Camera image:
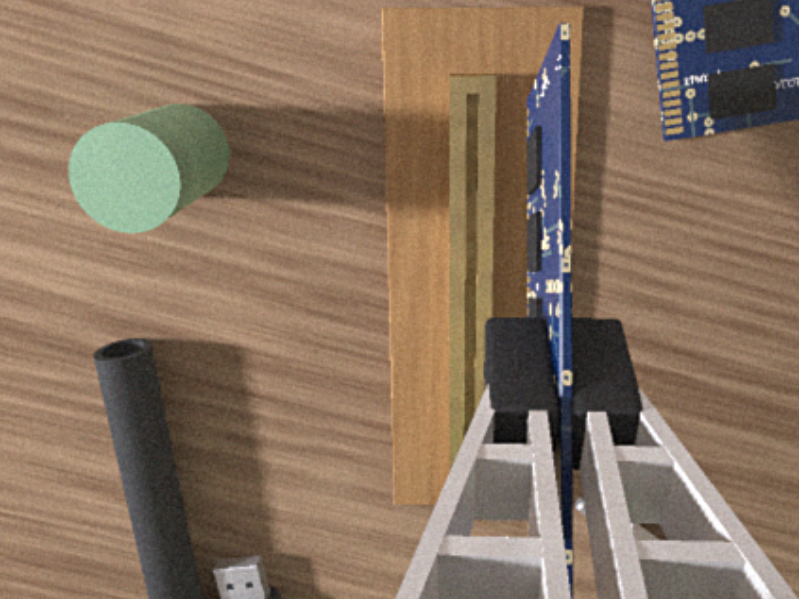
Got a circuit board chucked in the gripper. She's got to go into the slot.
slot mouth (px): (470, 305)
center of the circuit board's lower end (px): (531, 340)

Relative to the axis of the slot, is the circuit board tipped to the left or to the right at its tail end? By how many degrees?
right, 3.5°
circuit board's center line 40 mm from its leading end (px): (563, 359)
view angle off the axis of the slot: 21.5°
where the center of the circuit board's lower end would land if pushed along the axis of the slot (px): (522, 294)

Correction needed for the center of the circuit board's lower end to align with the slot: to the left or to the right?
left

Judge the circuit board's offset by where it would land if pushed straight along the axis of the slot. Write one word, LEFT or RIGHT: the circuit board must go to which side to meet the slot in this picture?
LEFT

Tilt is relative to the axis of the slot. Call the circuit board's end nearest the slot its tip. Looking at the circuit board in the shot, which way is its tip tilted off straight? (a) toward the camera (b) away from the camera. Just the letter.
b

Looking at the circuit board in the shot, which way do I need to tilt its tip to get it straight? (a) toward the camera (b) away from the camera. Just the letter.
a
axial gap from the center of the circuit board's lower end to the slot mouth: 25 mm
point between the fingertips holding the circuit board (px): (550, 346)

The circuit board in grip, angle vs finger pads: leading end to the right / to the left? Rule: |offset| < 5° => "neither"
neither
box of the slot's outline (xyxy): [463, 100, 478, 480]

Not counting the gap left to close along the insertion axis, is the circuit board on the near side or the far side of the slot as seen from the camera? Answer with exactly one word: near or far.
near

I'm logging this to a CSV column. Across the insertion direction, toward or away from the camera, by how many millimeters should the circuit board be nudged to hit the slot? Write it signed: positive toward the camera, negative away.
-2
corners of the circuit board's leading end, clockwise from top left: (526, 112), (535, 112), (536, 576), (527, 575)
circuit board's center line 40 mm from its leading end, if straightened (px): (554, 457)
